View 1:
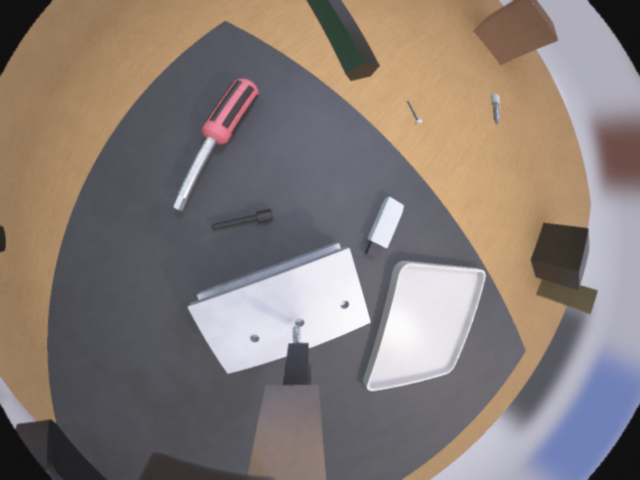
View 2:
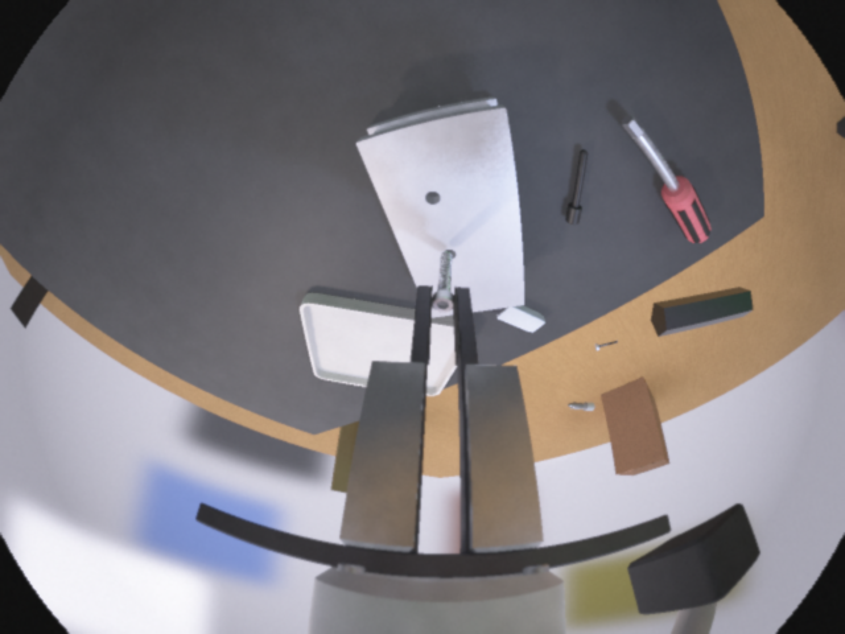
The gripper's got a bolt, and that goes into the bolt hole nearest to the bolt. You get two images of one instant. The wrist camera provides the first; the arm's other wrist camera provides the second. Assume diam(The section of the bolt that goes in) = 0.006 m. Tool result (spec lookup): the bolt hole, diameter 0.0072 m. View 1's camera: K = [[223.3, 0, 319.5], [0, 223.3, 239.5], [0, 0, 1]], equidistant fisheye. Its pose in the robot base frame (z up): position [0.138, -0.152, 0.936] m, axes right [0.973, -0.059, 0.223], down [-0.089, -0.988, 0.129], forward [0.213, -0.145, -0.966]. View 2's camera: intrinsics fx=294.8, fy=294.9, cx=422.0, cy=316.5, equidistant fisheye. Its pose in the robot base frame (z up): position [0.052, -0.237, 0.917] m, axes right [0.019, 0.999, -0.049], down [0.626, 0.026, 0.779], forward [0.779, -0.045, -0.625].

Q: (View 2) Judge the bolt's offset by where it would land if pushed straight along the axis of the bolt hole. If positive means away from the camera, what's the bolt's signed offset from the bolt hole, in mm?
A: -3.1 mm
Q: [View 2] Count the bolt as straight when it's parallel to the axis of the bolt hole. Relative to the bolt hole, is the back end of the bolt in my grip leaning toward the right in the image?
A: No
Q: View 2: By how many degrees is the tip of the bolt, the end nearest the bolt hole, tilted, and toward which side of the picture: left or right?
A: 2° to the right
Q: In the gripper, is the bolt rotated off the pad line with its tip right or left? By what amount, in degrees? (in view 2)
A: 3° right
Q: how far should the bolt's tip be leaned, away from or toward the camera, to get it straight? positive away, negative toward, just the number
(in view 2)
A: -7°
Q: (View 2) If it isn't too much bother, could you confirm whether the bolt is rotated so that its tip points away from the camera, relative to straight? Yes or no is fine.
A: Yes
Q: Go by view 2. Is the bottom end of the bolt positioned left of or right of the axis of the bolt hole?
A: Left
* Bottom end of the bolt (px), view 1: (296, 329)
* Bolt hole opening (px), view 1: (299, 322)
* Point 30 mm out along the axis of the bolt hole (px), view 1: (307, 346)
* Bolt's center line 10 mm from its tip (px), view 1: (297, 337)
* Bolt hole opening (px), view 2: (449, 254)
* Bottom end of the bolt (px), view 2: (446, 256)
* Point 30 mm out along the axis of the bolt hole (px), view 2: (450, 296)
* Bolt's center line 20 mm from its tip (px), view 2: (444, 279)
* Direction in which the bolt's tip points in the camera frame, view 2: [0.10, -0.70, 0.71]
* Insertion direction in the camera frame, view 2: [0.05, -0.78, 0.62]
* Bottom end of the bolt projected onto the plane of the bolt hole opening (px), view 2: (446, 250)
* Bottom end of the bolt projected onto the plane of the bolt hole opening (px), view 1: (295, 325)
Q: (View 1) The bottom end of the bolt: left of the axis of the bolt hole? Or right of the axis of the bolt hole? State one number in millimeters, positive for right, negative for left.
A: -3.2
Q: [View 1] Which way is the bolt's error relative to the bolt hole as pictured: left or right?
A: Left
